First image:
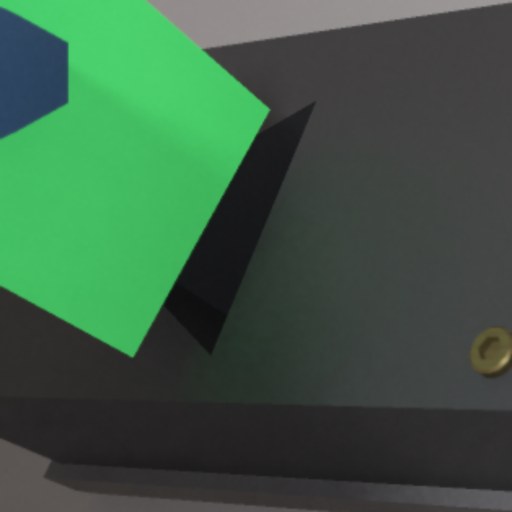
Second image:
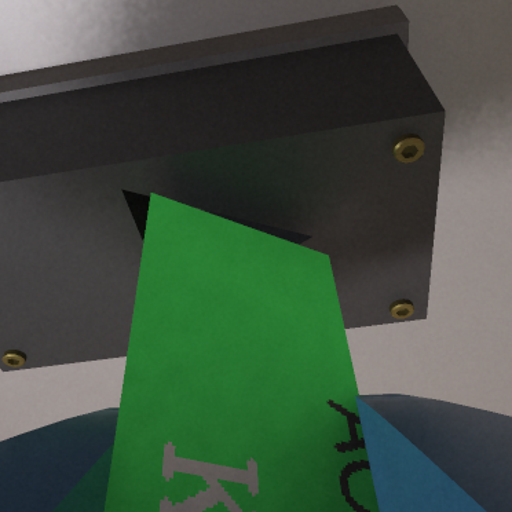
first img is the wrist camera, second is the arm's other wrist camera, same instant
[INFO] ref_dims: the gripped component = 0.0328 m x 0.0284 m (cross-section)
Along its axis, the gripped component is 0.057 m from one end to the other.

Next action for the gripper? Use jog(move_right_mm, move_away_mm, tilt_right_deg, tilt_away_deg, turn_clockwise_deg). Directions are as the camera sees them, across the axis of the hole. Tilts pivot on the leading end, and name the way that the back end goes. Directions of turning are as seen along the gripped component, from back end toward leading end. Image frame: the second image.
jog(-2.9, 2.7, 0, 0, -7)
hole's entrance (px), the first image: (206, 222)
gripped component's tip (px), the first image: (152, 220)
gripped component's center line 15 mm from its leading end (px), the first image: (56, 154)
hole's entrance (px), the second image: (203, 252)
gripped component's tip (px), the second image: (219, 261)
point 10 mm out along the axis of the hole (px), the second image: (202, 295)
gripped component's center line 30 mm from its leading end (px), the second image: (220, 434)
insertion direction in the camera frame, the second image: [-0.03, -0.64, 0.77]
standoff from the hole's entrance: 4.7 mm
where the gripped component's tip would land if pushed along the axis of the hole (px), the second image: (219, 241)
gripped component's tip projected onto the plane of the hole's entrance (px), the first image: (179, 238)
